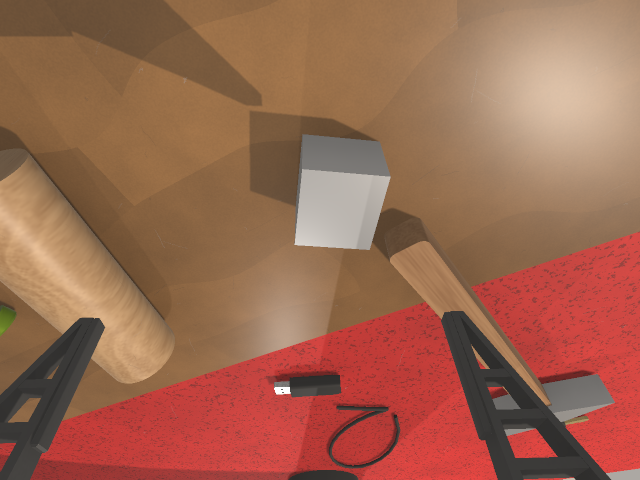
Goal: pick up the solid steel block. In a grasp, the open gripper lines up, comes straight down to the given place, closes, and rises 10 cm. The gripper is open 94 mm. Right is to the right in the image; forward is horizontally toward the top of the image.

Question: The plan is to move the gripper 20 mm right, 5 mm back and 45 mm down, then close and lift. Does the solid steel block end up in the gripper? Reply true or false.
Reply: false
